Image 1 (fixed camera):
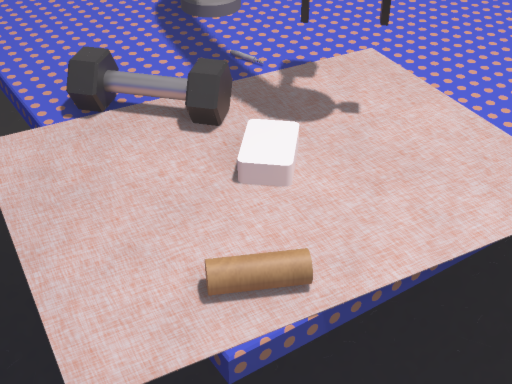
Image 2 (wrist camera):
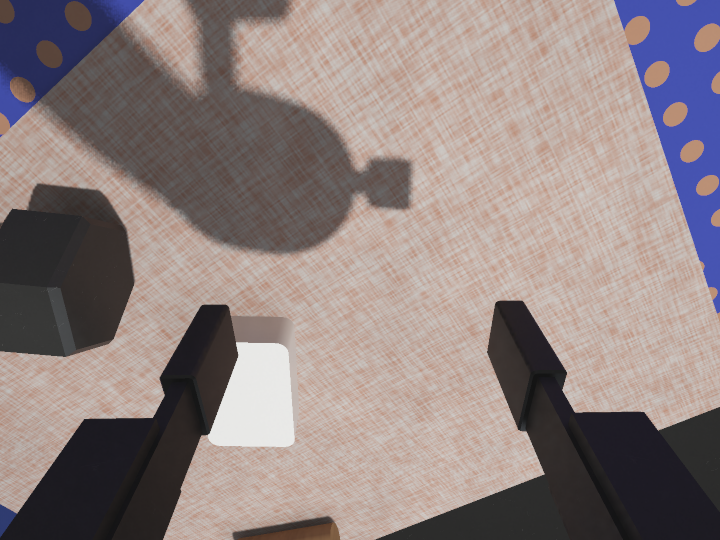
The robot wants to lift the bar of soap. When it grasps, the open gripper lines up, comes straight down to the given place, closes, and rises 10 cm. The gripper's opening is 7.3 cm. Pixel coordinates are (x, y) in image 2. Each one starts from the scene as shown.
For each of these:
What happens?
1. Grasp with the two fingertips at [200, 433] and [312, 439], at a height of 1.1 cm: A finger catches its edge, and pushes it aside.
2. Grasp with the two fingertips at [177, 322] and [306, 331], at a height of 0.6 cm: It's held firmly, and lifts cleanly.
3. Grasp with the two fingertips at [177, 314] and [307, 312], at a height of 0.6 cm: It slips out as the fingers close.
